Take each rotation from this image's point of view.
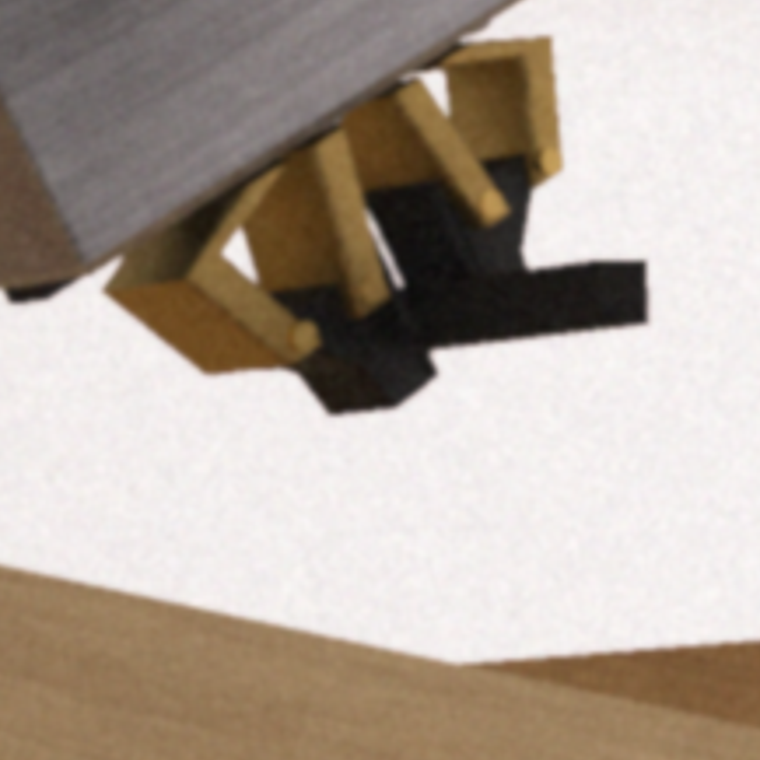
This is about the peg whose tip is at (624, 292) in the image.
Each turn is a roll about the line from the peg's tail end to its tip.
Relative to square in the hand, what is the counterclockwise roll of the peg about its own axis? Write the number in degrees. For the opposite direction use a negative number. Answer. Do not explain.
-30

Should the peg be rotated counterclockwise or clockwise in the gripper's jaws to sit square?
counterclockwise
